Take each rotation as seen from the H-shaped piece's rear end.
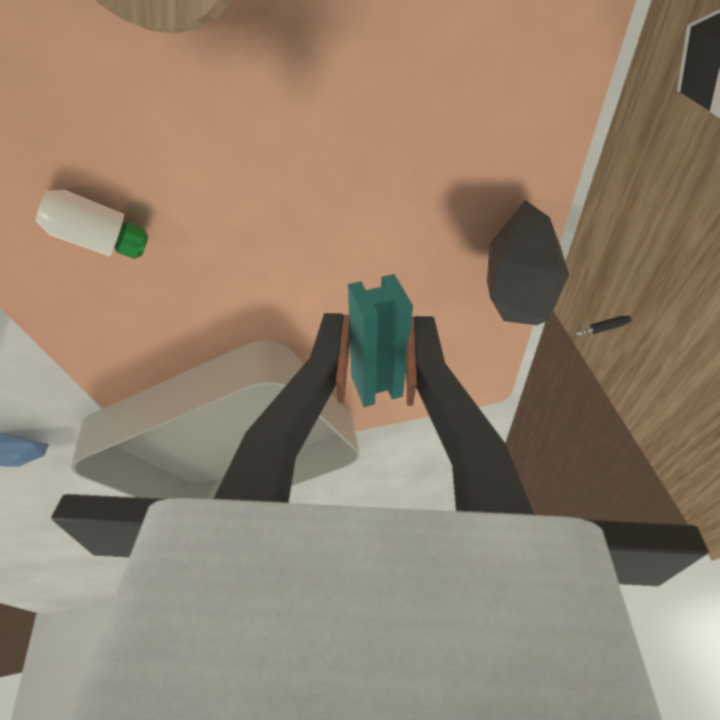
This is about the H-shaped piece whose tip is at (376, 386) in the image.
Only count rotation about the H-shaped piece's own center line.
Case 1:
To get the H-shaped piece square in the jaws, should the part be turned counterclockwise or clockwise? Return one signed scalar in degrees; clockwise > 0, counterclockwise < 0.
21
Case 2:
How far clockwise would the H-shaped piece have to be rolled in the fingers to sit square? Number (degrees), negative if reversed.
21
